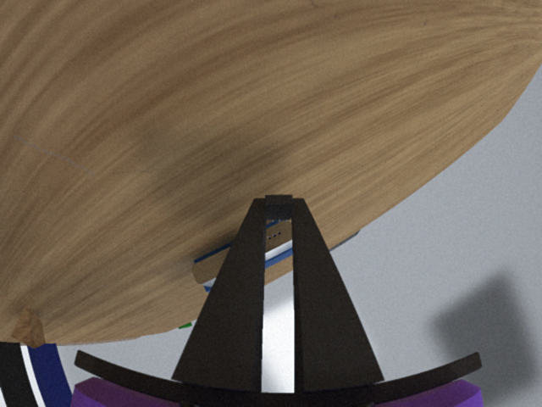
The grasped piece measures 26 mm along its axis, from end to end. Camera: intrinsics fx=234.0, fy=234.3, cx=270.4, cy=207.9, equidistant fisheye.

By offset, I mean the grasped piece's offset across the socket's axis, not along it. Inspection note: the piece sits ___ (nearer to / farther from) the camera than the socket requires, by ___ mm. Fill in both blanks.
Nearer to, 2.2 mm
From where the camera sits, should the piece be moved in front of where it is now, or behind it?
behind
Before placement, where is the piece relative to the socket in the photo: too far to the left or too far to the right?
It's too far to the right.
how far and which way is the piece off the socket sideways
3.1 mm right
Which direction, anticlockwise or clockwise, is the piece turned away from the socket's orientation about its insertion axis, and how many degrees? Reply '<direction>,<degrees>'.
clockwise,28
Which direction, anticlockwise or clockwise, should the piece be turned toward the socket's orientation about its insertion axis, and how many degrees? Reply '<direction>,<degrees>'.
anticlockwise,28
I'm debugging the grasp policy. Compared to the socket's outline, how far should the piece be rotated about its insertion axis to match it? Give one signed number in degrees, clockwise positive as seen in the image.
-28°
